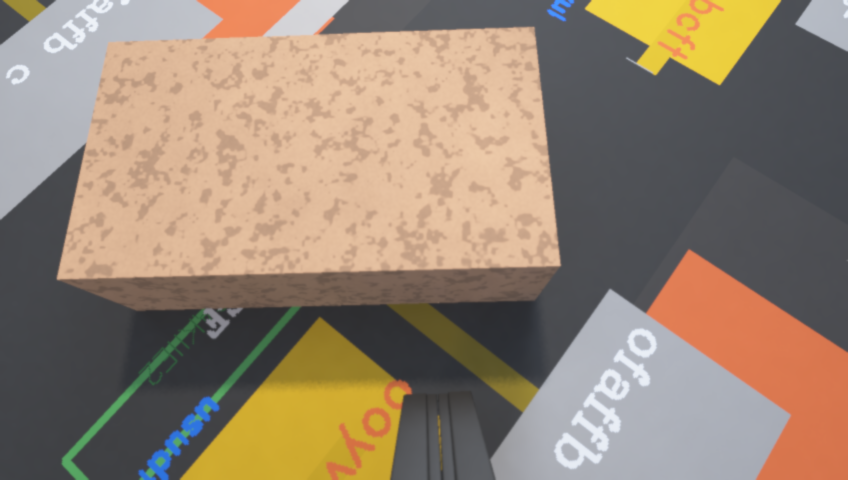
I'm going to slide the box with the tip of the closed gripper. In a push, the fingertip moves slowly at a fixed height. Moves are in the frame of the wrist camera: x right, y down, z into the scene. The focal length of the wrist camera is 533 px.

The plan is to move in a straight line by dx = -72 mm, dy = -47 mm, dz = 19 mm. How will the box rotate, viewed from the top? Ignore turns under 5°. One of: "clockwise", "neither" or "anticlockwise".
clockwise

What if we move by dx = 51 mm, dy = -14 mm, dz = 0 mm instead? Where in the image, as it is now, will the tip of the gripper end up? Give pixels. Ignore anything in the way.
[665, 351]

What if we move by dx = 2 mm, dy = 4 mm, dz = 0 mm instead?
[446, 429]
